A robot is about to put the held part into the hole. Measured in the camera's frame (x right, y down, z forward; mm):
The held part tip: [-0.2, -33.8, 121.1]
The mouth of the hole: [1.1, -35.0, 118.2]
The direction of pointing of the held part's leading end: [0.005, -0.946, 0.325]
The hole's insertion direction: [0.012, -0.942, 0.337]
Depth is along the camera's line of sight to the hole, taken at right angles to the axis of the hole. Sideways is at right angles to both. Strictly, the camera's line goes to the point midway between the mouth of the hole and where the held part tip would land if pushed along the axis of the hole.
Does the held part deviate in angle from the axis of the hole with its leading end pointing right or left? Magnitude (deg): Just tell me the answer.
Left, 0.4°
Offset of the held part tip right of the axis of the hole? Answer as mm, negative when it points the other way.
-1.3
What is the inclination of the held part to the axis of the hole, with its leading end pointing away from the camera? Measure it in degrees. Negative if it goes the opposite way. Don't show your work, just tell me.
-0.7
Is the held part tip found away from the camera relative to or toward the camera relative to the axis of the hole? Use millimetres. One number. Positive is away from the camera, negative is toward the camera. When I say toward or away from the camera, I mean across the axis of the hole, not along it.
3.1
